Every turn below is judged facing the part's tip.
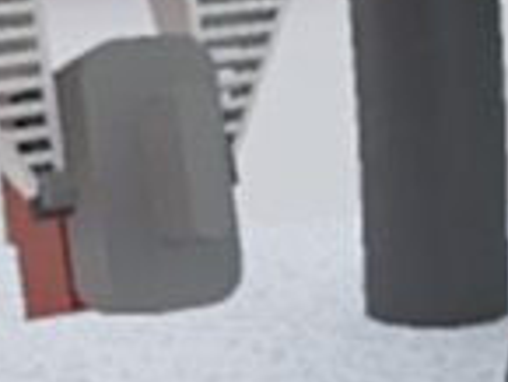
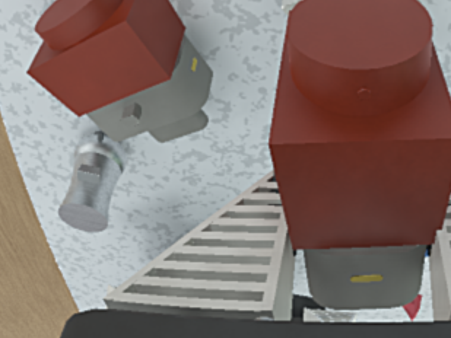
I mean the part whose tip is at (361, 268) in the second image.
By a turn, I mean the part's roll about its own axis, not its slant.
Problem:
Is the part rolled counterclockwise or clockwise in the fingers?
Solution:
clockwise
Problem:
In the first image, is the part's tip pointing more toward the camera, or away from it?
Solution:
toward
